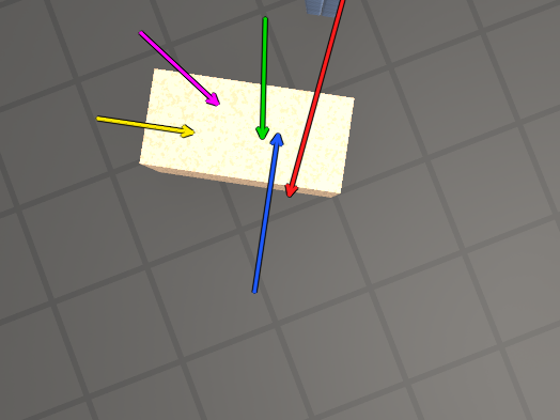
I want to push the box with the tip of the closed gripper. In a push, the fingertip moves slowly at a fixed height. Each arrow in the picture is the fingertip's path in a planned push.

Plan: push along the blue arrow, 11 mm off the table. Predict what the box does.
It slides, and turns counterclockwise by about 25° (seen from above).
